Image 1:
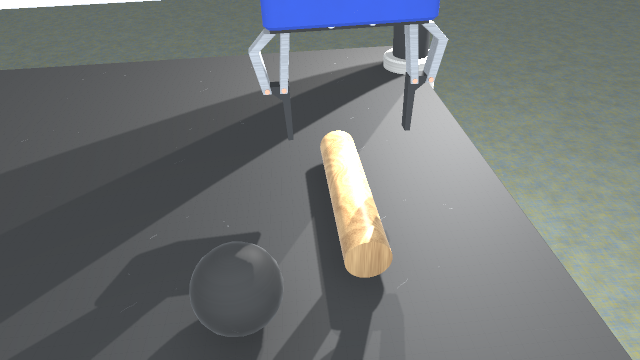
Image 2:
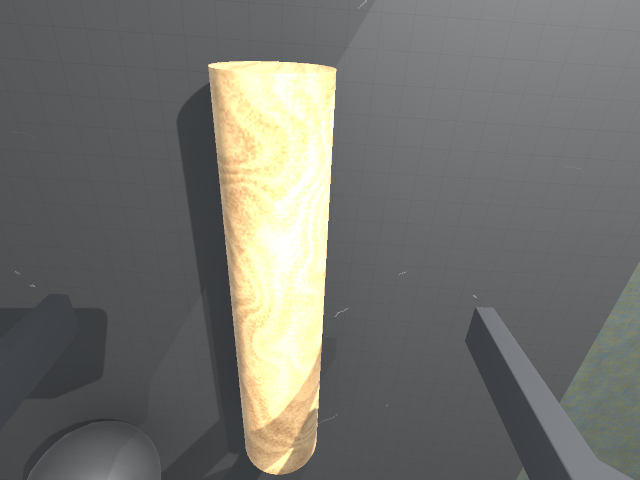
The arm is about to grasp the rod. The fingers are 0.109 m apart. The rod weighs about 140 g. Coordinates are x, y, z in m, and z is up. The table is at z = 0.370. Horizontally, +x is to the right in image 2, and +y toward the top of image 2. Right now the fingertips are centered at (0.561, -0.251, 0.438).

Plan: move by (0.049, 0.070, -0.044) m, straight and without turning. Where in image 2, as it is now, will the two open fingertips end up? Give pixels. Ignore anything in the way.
(256, 20) and (632, 37)

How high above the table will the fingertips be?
0.024 m

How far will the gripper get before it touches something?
About 0.076 m
